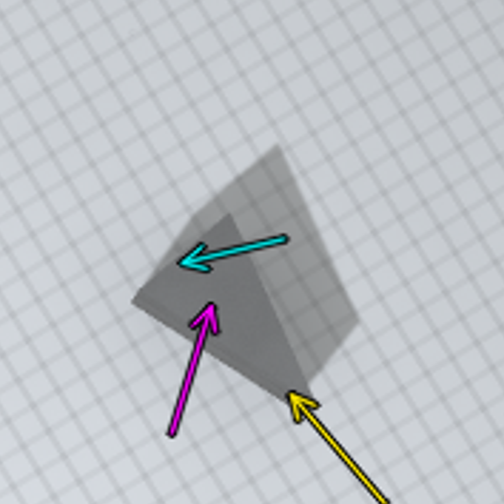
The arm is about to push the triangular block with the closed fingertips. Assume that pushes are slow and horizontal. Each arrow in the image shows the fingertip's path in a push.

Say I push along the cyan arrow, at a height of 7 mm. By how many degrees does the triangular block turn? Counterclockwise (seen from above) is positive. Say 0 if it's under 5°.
44

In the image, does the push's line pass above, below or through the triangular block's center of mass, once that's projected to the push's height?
Above it

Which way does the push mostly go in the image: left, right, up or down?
left

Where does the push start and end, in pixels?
From (284, 239) to (182, 263)
